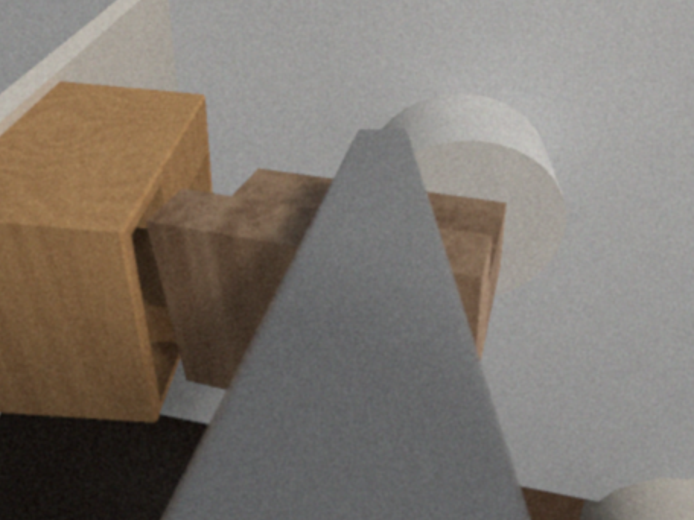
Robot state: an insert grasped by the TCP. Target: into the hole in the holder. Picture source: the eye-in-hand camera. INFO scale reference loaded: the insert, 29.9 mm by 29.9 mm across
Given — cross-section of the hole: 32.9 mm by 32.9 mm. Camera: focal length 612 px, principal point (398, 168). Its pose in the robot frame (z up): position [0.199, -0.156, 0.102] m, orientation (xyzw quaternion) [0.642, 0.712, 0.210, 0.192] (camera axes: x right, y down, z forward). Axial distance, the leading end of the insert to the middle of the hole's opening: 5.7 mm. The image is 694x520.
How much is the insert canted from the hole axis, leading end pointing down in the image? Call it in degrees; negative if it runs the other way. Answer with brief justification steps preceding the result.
Leading end at (221, 246)
30 mm back along its center line: (398, 277)
If it were straight, that would be at (404, 261)
The difference has a component of 16.4 px down in the image
At about 6.38 px/mm, that's 16.4 / 6.38 = 2.6 mm
Its tail end leans asin(2.6 / 30) = 5° that way, so its leading end points up in the image
=> -5
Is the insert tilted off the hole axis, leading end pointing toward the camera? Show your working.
If it were straight, the insert would be seen about 78° from end-on
It's seen about 62° from end-on
Its tail end leans 78 - 62 = 16° toward the camera, so its leading end points away from the camera
=> No
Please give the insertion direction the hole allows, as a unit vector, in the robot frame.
[0.00, -1.00, 0.00]
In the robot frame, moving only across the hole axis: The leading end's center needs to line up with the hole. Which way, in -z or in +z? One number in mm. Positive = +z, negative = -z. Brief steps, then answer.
Move down in the image ≈ 0.9 mm, along [0.75, 0.00, 0.67]
Move away from the camera ≈ -1.1 mm, along [0.67, 0.00, -0.75]
z: 0.9 × 0.67 + -1.1 × -0.75 = 1.4 mm
=> 1.4
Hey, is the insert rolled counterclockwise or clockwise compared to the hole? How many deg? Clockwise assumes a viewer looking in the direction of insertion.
3° clockwise
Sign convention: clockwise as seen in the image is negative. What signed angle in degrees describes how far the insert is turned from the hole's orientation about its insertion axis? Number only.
-3
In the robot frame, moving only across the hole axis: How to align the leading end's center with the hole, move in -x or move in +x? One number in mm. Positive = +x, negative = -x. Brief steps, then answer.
Move down in the image ≈ 0.9 mm, along [0.75, 0.00, 0.67]
Move away from the camera ≈ -1.1 mm, along [0.67, 0.00, -0.75]
x: 0.9 × 0.75 + -1.1 × 0.67 = -0.1 mm
=> -0.1
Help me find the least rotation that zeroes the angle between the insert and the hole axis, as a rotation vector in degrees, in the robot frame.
[-15, 0, -7]
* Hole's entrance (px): (182, 249)
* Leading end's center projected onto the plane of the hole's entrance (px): (185, 243)
